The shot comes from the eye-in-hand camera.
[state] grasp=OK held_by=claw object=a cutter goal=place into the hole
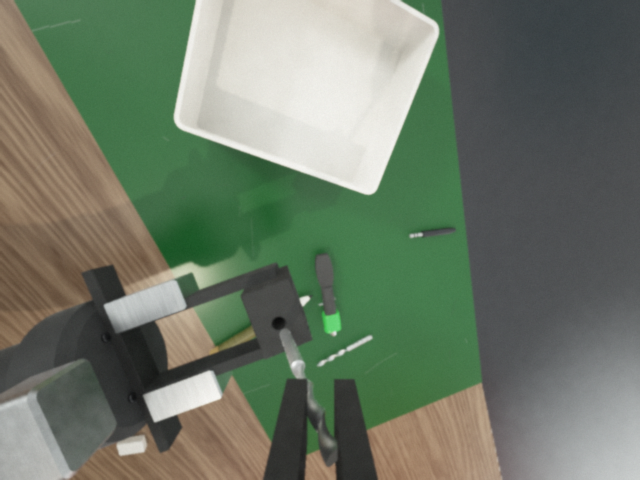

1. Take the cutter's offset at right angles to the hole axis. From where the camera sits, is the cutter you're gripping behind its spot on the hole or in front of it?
Behind
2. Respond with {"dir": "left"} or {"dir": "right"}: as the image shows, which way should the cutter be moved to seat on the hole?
{"dir": "left"}
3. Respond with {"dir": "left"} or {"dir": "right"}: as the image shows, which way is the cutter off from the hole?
{"dir": "right"}
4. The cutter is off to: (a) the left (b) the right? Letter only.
b
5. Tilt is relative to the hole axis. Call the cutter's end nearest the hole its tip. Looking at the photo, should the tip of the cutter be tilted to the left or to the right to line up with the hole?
To the right.
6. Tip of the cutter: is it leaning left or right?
Left.
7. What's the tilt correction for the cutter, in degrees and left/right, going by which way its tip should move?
8° right
